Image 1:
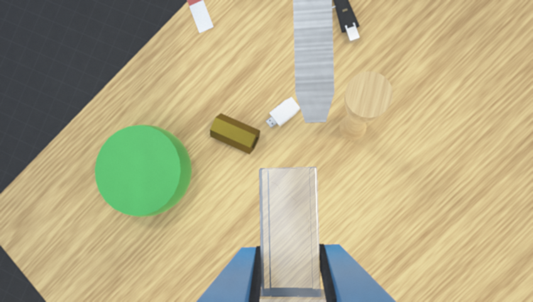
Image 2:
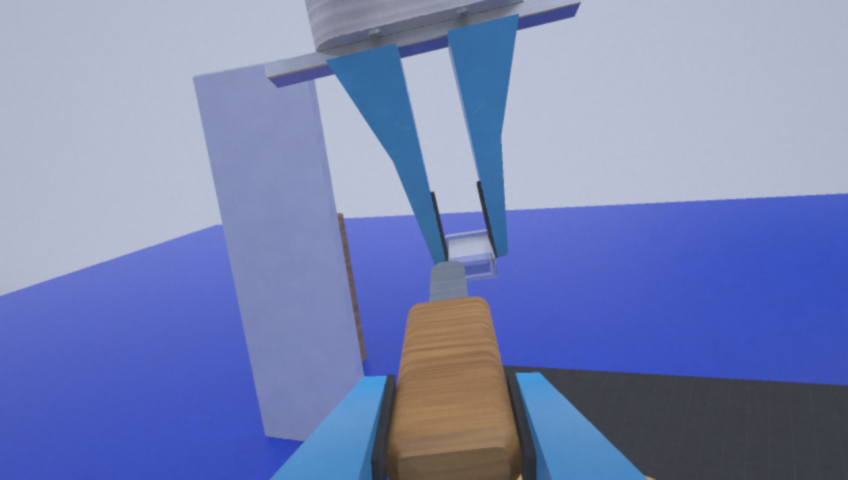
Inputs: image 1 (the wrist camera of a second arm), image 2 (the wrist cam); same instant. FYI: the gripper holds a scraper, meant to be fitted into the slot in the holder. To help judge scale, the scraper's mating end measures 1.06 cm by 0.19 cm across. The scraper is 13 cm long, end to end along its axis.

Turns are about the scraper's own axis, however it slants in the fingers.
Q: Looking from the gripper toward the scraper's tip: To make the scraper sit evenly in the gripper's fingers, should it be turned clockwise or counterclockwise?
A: Clockwise
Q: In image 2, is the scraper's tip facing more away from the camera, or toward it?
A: Away
